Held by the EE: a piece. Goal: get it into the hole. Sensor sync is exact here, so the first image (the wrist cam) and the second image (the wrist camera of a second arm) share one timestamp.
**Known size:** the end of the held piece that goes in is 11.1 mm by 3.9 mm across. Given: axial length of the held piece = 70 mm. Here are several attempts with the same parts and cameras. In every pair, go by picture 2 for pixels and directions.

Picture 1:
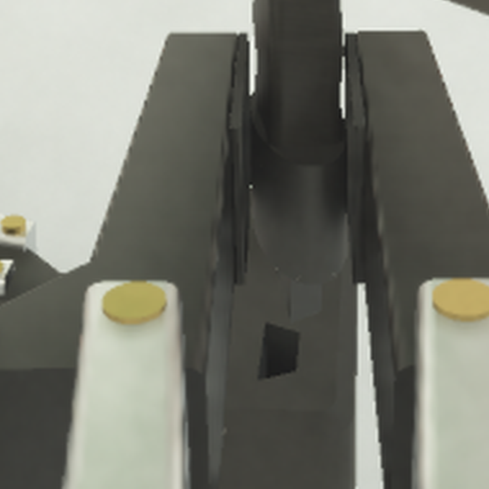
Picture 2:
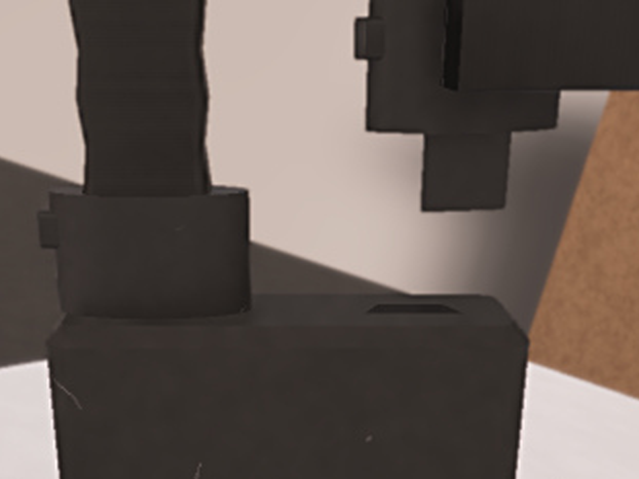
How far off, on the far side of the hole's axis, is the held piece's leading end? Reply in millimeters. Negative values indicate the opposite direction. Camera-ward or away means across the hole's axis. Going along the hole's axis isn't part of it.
+4
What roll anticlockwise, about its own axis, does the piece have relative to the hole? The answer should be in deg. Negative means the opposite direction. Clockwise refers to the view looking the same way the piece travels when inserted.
+13
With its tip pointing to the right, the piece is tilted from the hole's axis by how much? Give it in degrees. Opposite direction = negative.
0
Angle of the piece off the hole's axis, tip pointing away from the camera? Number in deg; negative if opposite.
0
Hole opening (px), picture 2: (412, 308)
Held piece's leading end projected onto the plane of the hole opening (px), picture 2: (450, 302)

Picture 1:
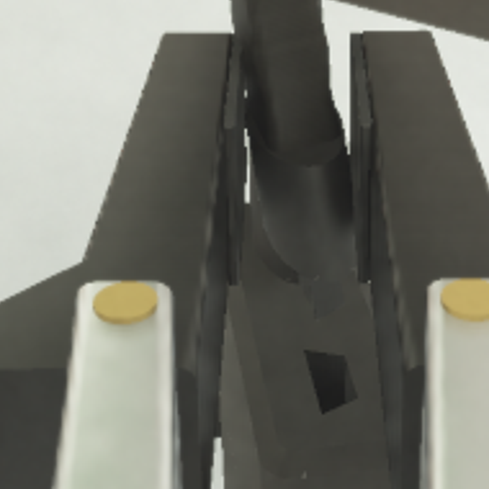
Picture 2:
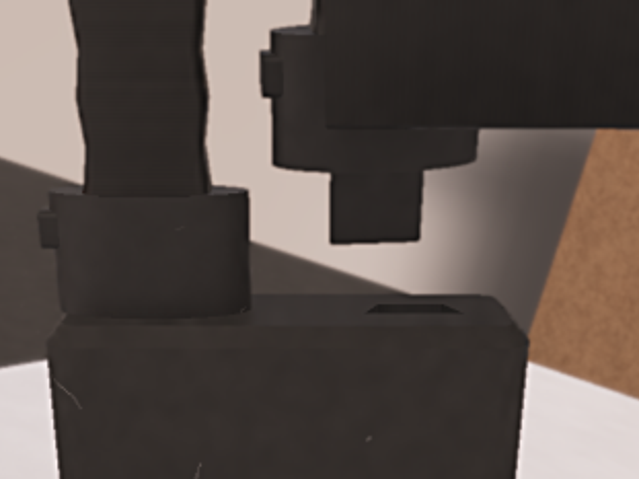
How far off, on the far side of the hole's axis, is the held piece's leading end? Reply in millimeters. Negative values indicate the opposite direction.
-1
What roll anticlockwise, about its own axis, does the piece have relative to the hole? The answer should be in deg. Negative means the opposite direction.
+4
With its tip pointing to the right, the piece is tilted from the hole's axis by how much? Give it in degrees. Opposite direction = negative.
0
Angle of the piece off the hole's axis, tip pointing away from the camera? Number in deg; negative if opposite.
+7
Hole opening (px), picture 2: (412, 308)
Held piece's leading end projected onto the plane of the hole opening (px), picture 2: (370, 309)

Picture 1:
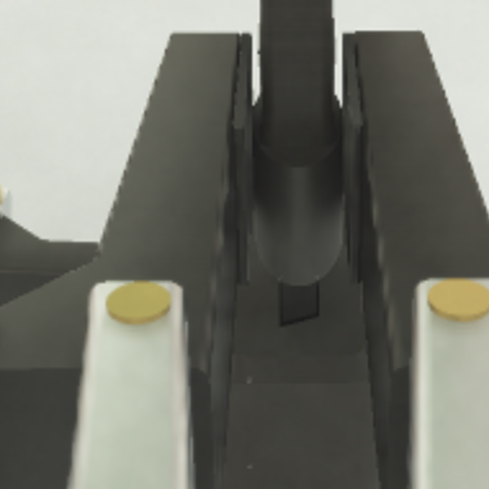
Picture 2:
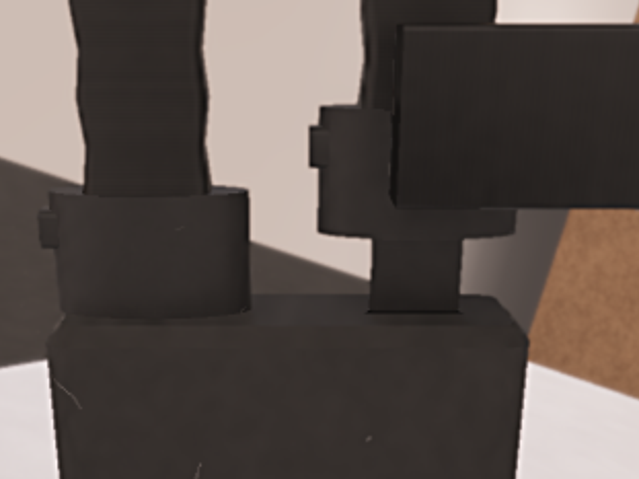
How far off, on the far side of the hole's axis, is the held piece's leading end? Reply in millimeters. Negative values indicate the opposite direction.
0
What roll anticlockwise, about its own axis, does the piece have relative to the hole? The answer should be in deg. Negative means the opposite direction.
0
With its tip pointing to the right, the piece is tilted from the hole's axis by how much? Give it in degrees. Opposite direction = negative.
0
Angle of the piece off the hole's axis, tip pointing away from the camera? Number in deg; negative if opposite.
0
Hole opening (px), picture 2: (412, 308)
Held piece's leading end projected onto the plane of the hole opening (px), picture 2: (412, 308)

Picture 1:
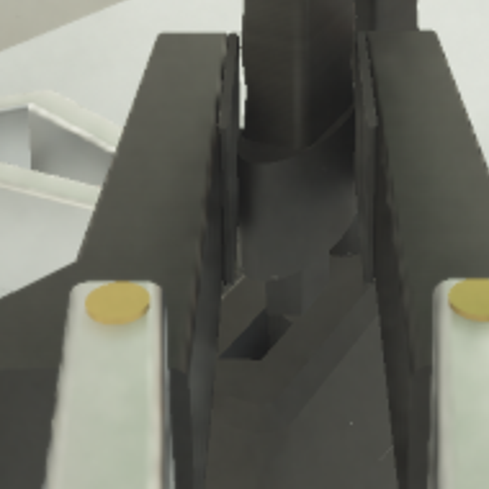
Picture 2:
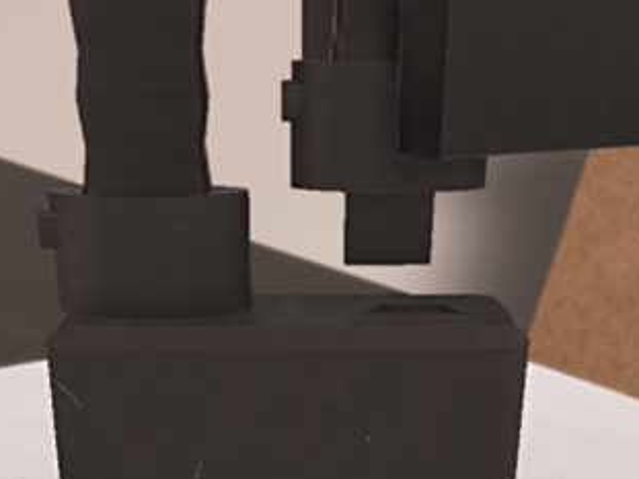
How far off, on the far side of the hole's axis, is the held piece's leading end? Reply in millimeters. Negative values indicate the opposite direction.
+4
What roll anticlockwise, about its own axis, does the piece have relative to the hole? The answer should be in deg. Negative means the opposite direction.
+2
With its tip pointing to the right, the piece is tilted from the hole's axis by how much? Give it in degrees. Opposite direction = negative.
0
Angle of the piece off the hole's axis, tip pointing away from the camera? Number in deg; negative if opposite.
0
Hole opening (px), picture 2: (412, 308)
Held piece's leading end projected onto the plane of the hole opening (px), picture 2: (383, 300)

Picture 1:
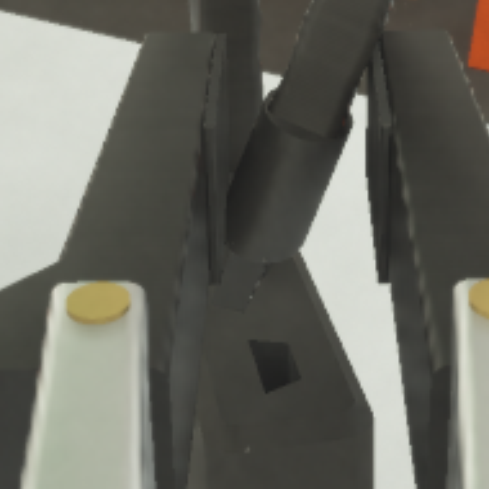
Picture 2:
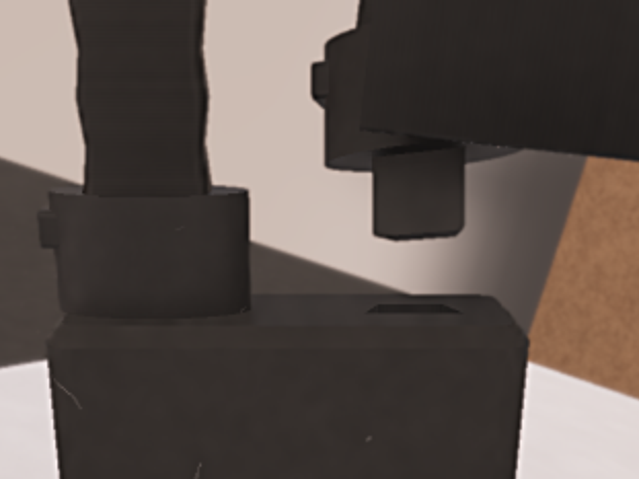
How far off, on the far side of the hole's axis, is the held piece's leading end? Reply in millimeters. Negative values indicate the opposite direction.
-4
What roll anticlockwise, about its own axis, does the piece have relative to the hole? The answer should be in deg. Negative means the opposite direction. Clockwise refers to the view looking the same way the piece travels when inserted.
-21
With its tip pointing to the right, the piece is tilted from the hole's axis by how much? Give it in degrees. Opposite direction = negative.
+3
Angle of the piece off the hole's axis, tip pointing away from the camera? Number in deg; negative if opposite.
-23
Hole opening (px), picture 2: (412, 308)
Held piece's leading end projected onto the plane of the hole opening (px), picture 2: (417, 318)
